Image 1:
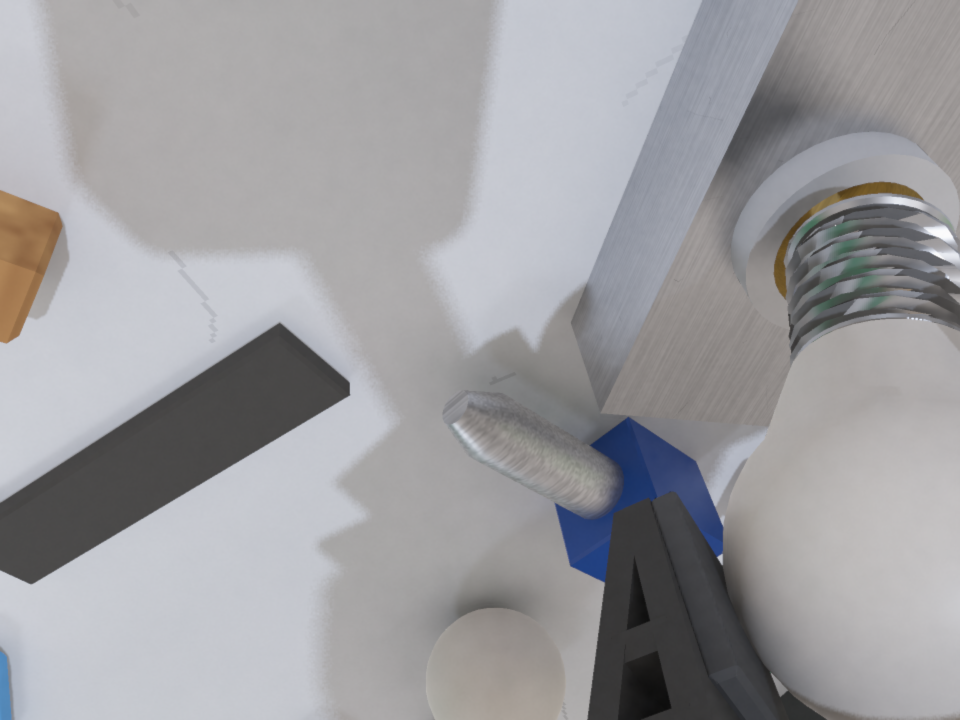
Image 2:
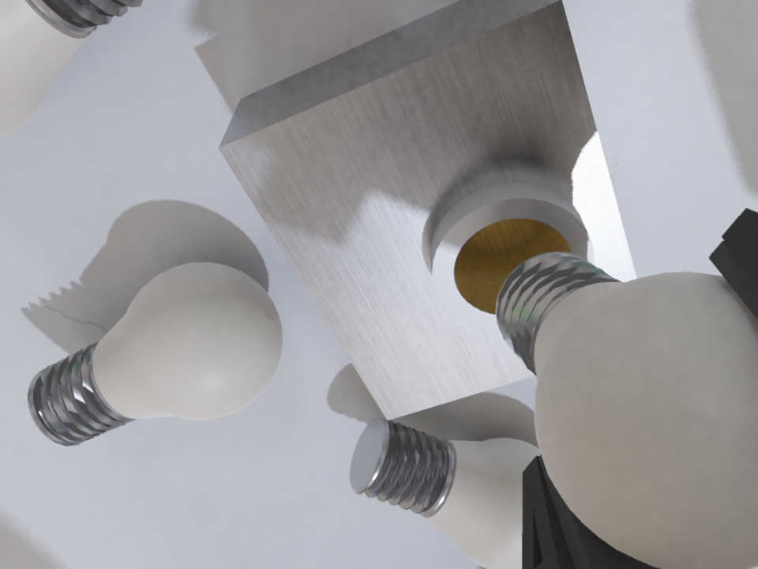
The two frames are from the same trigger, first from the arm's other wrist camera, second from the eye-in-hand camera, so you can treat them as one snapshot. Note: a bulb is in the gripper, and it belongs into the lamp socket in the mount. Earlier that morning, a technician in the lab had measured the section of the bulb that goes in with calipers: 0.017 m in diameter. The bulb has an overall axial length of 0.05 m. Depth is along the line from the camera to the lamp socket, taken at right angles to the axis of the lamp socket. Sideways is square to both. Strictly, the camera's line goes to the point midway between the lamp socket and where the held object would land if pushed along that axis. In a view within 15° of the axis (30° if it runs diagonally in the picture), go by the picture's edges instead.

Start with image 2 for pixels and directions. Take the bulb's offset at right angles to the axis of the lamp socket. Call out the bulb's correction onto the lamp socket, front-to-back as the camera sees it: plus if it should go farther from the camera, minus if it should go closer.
-3.6 mm
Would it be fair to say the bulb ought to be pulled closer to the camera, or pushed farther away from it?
pulled
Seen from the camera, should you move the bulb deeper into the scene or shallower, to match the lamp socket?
Shallower
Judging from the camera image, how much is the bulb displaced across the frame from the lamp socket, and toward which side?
3.5 mm toward the right
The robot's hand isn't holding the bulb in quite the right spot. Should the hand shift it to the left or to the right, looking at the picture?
It should shift it to the left.
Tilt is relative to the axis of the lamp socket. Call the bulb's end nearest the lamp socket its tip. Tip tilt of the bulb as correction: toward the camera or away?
As correction, the tip should be tilted 15° toward the camera.
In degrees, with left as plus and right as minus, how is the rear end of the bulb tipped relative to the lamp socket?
-14°
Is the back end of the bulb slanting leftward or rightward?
It slants rightward.
